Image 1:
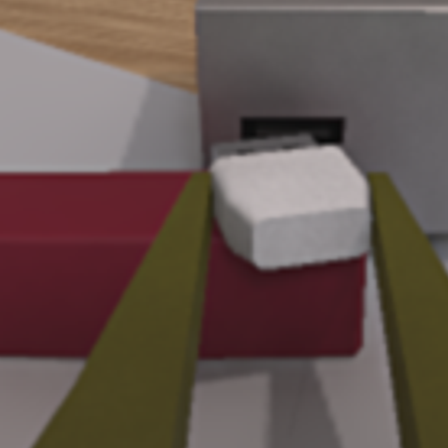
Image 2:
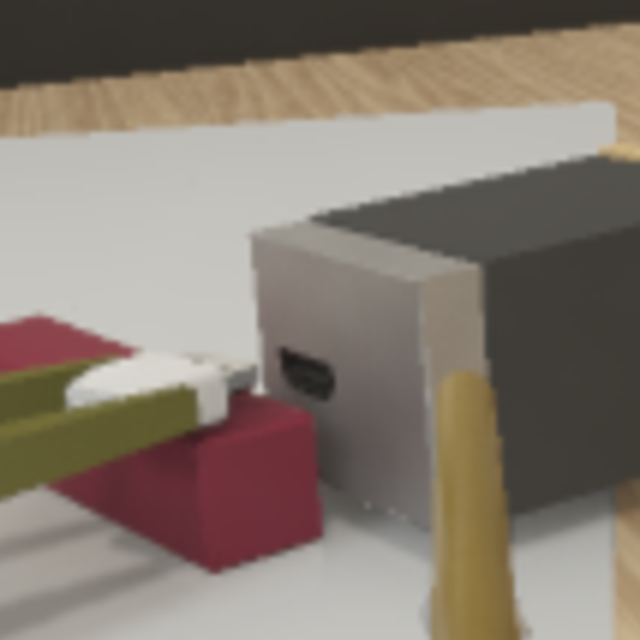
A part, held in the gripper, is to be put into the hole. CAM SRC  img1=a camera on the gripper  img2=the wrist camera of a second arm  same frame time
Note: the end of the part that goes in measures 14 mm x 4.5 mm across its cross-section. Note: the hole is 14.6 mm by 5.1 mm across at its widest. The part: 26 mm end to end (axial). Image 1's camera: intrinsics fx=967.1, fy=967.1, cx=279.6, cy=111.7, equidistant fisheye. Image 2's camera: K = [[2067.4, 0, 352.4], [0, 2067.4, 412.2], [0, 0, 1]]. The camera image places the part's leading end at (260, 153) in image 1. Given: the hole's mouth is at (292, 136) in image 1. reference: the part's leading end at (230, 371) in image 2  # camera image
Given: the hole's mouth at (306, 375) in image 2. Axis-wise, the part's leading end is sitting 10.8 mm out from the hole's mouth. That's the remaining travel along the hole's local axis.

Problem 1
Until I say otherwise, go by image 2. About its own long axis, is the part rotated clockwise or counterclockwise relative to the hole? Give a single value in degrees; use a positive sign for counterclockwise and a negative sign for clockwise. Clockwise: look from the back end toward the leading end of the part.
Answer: 0

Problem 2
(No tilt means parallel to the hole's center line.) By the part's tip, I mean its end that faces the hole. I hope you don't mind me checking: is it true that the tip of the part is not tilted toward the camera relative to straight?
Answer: Yes

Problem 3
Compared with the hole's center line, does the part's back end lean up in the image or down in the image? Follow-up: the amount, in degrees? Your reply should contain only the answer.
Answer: 3 degrees down

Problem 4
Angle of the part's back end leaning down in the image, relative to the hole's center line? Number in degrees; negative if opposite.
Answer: 3

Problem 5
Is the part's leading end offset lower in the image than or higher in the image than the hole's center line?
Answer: higher

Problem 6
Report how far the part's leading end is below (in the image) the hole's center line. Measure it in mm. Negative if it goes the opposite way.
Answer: -3.5

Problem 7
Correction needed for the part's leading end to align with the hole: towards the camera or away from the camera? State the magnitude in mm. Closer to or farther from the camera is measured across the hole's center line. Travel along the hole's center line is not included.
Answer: 3.7 mm towards

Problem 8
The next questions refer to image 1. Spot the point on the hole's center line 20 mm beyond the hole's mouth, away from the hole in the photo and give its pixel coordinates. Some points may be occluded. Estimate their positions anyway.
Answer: (294, 197)

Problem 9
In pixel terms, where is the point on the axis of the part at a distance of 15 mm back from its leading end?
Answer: (288, 198)

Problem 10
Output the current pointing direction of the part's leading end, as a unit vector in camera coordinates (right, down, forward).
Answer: [-0.25, -0.34, 0.91]

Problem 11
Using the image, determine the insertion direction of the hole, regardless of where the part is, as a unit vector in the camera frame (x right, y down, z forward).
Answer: [0.00, -0.38, 0.92]

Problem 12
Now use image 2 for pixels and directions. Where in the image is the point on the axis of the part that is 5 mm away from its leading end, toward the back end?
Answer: (206, 378)

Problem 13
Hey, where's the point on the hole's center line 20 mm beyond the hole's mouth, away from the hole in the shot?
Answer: (193, 404)

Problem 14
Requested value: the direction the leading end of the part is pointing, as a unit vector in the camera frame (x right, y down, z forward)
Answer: [0.68, -0.24, 0.70]

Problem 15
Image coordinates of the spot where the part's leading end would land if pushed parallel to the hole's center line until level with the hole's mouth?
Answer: (290, 356)

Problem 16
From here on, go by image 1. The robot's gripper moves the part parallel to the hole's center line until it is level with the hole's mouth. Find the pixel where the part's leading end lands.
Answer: (262, 123)

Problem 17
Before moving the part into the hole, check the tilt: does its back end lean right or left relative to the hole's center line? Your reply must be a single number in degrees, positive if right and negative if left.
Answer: 15

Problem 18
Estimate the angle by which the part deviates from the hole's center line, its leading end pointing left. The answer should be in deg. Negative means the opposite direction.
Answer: 15
